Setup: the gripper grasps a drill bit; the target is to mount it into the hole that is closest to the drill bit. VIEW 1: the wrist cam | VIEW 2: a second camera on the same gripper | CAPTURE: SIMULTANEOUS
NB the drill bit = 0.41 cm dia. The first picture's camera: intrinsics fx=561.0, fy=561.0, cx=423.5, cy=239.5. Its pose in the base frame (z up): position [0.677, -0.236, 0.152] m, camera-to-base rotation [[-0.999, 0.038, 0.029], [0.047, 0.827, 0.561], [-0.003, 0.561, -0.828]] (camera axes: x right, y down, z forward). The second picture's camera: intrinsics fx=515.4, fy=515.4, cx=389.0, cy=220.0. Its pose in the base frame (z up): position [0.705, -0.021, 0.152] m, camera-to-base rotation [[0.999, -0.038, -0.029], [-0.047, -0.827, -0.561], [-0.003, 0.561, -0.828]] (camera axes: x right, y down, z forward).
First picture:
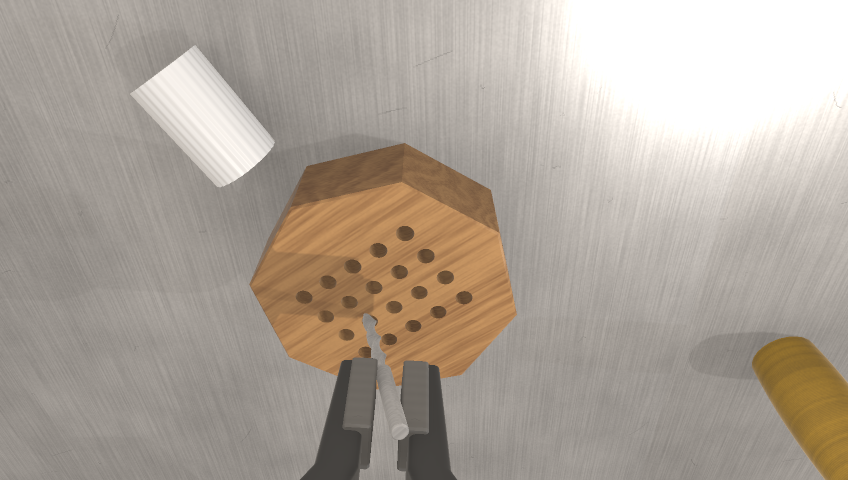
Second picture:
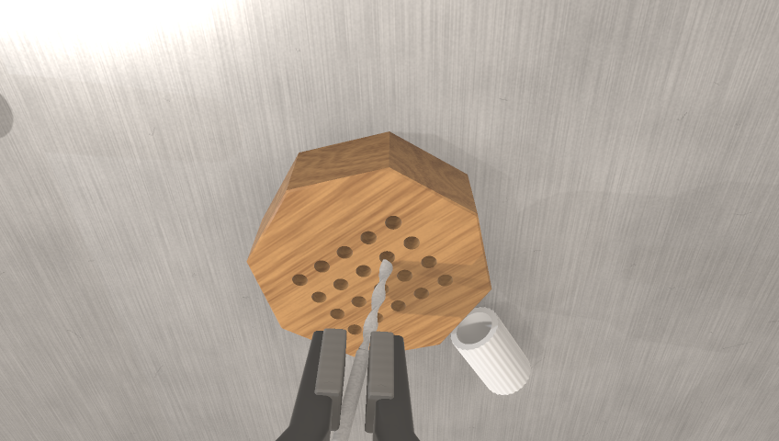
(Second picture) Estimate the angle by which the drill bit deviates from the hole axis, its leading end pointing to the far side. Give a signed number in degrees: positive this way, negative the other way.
-16
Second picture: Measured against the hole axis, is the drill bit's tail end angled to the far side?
Yes
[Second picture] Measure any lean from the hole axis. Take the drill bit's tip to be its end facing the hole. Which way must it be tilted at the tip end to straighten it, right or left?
left
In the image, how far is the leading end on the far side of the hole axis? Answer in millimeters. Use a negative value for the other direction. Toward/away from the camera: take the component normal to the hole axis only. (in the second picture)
2
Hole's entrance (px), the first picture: [369, 321]
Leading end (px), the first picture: [368, 317]
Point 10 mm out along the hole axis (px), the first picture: [366, 344]
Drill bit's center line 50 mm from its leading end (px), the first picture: [395, 416]
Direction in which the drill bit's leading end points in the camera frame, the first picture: [-0.21, -0.30, 0.93]
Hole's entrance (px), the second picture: [387, 257]
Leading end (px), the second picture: [387, 262]
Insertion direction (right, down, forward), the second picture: [0.00, -0.56, 0.83]
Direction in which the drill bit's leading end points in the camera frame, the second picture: [0.21, -0.75, 0.62]
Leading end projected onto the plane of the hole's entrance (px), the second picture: [387, 261]
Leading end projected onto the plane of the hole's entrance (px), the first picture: [368, 316]
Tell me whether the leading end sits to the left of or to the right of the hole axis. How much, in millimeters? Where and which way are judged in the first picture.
0 mm
